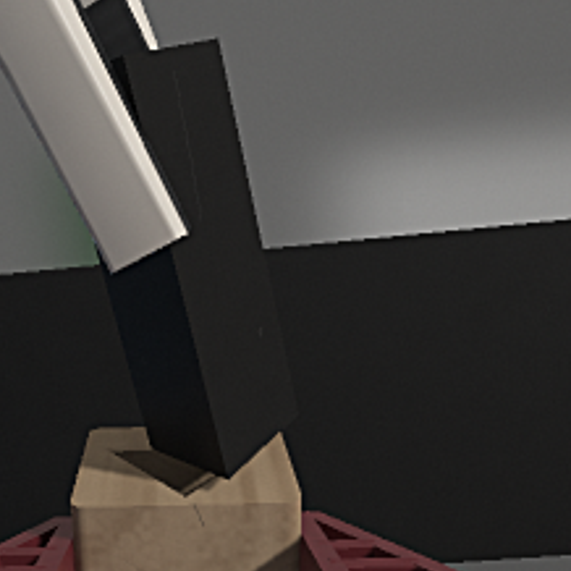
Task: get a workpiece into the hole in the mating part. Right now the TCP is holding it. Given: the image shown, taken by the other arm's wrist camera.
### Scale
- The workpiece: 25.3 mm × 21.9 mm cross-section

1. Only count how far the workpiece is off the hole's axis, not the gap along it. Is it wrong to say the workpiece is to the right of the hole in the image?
No
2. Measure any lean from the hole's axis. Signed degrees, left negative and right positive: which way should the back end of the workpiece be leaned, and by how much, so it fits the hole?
+12.5°
